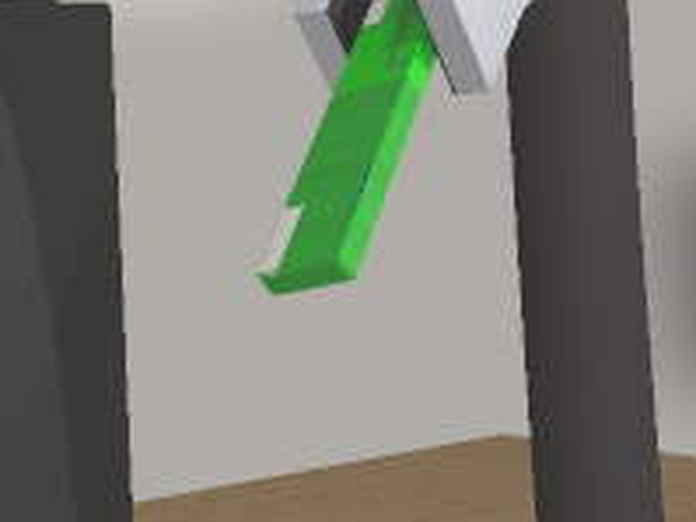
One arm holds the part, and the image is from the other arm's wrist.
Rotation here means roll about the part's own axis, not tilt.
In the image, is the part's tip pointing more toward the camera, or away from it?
Toward
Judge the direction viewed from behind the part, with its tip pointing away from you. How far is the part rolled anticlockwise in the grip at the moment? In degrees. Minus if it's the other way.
-11
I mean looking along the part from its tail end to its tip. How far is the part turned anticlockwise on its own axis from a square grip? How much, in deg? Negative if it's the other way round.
-11
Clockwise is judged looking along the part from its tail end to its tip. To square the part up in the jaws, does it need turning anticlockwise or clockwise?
Anticlockwise
